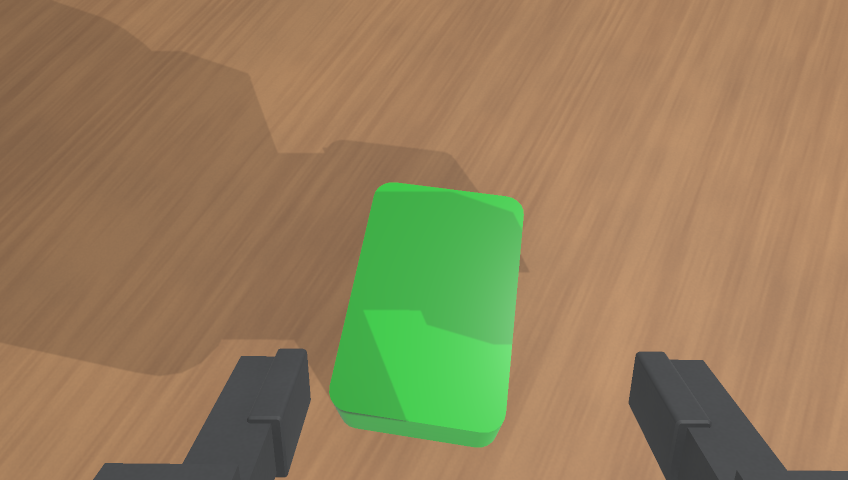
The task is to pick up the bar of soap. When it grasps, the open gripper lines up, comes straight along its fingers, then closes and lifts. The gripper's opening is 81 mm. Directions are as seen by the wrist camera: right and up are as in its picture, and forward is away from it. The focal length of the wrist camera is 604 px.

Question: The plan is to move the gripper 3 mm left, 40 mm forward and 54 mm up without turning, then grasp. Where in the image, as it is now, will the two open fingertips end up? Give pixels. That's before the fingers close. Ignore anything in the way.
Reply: (322, 176) and (578, 178)

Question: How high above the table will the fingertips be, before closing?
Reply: 32 mm

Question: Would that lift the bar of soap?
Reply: No.
